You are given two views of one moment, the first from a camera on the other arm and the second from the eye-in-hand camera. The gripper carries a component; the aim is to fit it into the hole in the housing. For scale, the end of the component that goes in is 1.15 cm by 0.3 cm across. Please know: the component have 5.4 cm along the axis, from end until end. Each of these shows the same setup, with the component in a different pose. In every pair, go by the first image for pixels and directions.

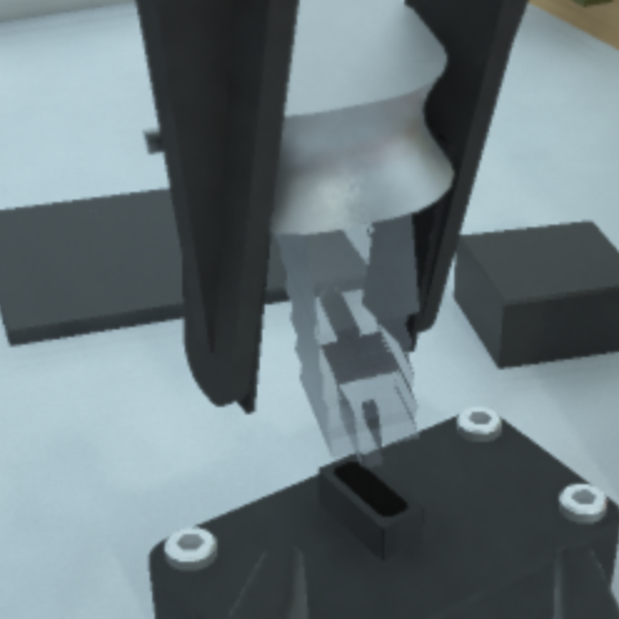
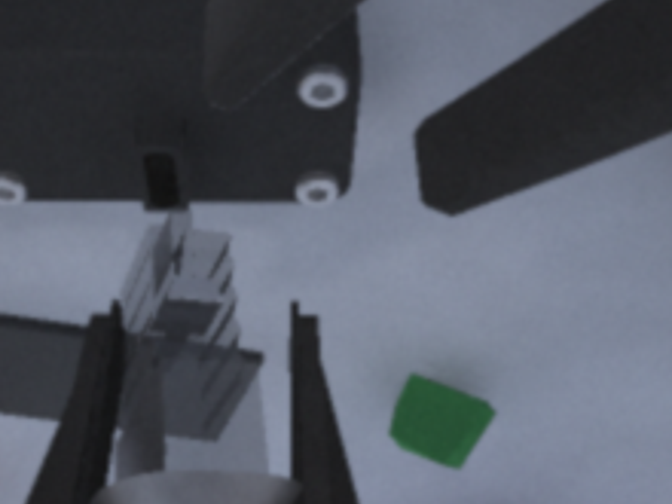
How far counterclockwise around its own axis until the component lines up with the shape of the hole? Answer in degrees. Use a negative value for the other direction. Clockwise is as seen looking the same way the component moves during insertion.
20
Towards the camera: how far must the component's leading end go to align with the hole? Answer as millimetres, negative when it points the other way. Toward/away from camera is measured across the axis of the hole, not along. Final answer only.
-2.3
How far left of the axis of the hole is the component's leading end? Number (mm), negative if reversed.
1.1
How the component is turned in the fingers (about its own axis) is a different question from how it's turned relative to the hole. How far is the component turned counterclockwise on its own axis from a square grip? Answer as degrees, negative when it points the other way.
-20
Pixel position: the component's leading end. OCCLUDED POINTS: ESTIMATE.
x=362, y=440
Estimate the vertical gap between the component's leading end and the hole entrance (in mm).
9.8 mm

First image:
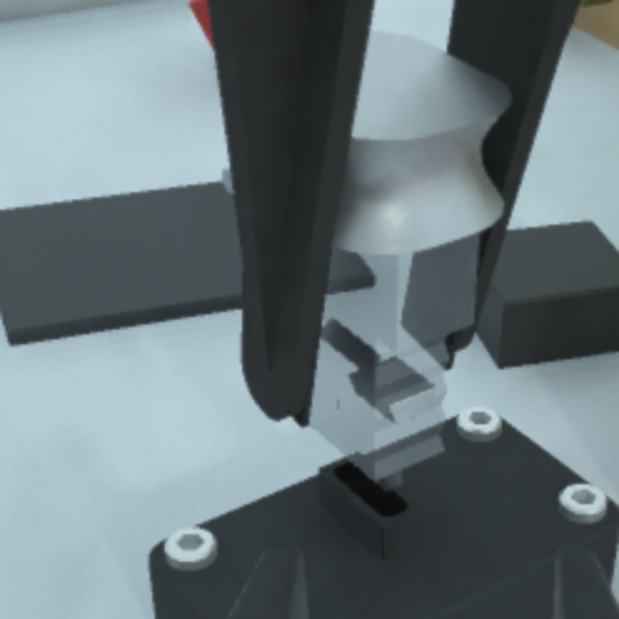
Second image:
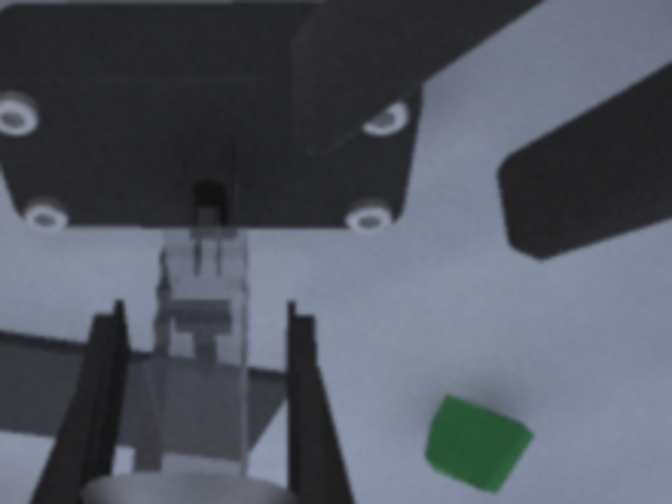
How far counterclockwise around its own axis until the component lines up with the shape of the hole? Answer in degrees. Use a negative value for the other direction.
0
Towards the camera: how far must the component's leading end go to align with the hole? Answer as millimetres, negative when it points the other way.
0.0
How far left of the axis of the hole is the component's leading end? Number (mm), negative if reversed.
0.0
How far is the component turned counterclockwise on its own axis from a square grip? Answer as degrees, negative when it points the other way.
0
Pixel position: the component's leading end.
x=370, y=467
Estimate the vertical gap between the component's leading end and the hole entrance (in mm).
3.7 mm

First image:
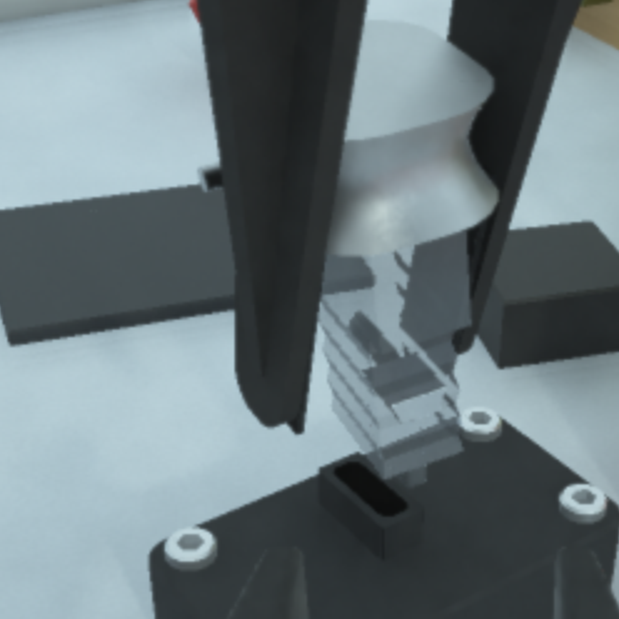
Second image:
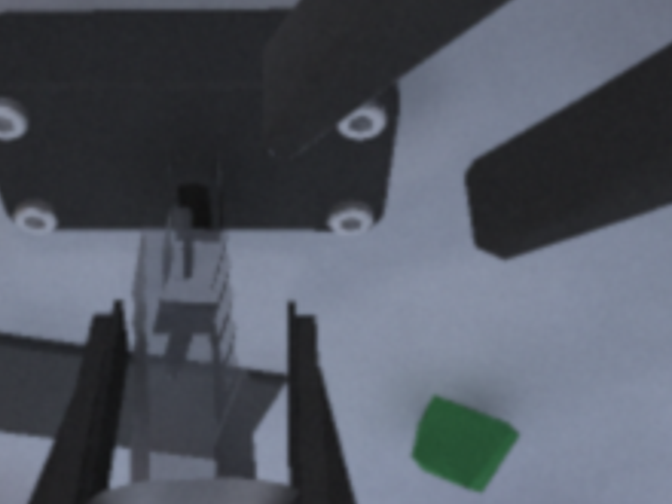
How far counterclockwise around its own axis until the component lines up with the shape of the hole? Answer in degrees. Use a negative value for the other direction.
12
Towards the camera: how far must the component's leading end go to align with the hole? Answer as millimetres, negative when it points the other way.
-1.5
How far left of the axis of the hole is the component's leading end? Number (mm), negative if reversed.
-3.8
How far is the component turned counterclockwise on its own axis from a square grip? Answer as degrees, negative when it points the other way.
-12
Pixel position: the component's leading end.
x=399, y=462
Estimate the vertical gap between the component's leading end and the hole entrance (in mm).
5.7 mm

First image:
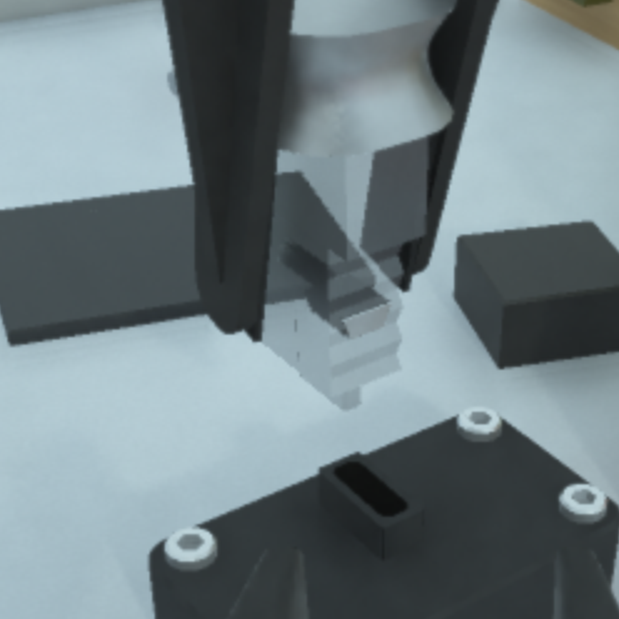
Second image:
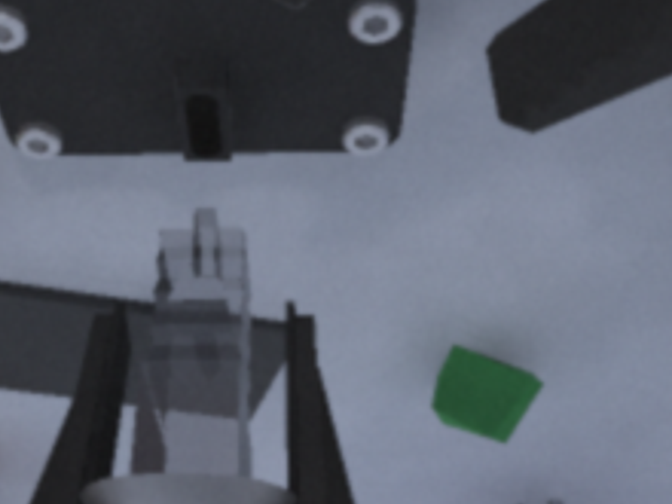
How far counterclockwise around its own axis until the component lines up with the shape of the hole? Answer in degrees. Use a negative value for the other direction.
-1
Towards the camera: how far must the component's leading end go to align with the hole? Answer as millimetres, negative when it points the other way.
6.9
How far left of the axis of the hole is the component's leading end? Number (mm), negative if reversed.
5.5
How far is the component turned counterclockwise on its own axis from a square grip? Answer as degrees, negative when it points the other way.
2
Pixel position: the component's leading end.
x=329, y=389
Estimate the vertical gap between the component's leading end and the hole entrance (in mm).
11.6 mm

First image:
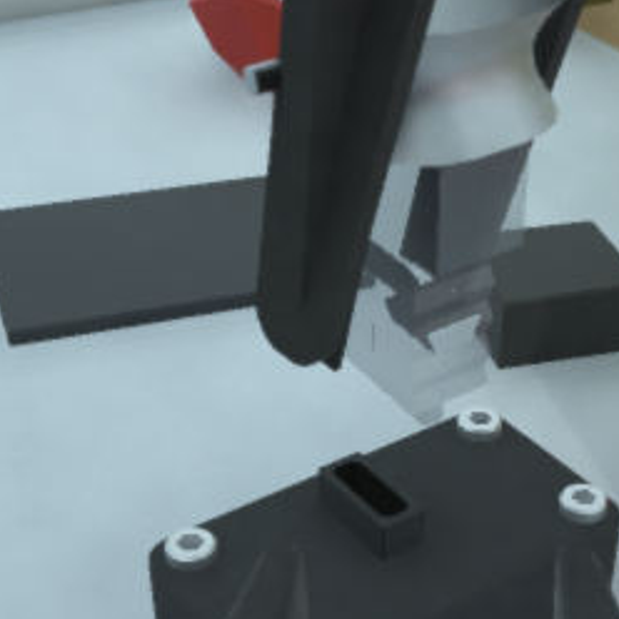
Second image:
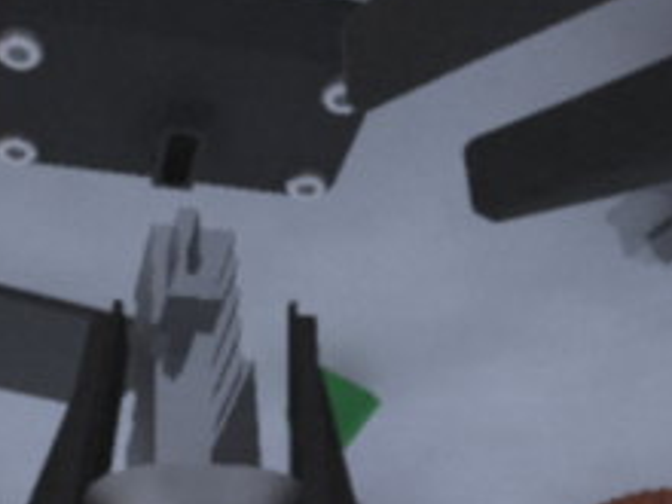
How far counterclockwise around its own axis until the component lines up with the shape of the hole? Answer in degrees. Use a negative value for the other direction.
1
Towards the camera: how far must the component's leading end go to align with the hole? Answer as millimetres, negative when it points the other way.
-6.3
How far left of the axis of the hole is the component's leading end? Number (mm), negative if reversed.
-4.6
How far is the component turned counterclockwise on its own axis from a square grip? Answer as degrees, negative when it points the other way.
-14
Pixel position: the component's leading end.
x=407, y=400
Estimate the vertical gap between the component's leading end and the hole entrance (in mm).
19.1 mm
